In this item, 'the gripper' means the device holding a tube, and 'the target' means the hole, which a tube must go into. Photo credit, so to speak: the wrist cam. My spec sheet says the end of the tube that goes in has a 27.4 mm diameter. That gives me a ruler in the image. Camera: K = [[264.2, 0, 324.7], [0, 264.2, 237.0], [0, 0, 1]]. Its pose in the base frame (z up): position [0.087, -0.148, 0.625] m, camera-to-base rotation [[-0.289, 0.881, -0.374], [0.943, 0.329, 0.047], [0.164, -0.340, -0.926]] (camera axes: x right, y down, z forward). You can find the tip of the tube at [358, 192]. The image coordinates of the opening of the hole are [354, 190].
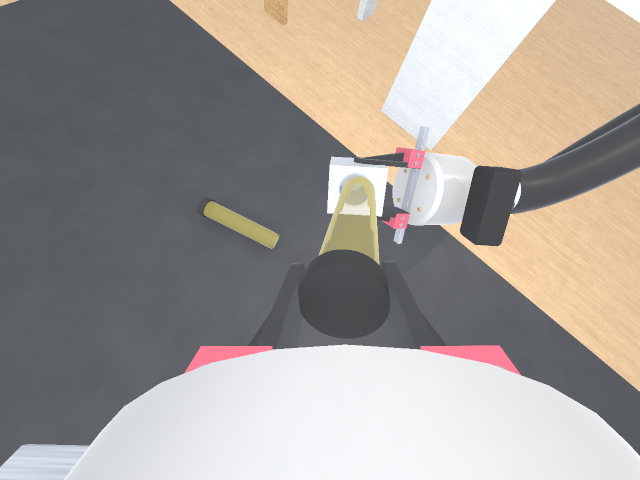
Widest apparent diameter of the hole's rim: 31 px
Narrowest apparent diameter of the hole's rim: 30 px
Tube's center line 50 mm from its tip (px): [355, 214]
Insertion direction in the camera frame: [0.05, -0.40, 0.92]
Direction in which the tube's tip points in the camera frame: [0.15, -0.43, 0.89]

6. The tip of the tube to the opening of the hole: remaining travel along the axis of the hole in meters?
Hard to tell from nearly end-on: about 0.0180 to 0.0440 m. A side view would help.
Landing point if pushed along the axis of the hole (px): [356, 185]

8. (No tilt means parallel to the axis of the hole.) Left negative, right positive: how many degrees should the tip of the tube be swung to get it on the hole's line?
-6°

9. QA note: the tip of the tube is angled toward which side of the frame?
Right

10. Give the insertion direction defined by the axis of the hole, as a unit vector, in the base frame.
[-0.71, -0.04, -0.71]

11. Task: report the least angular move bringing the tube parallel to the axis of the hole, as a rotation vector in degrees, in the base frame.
[-3, -5, 4]

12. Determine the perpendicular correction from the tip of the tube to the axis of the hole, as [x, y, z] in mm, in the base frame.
[3.9, 1.0, -3.9]

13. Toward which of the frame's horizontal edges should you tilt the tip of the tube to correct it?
Toward the bottom edge

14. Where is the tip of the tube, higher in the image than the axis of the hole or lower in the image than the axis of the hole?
Higher

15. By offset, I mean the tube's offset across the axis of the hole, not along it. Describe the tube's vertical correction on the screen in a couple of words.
Move it down
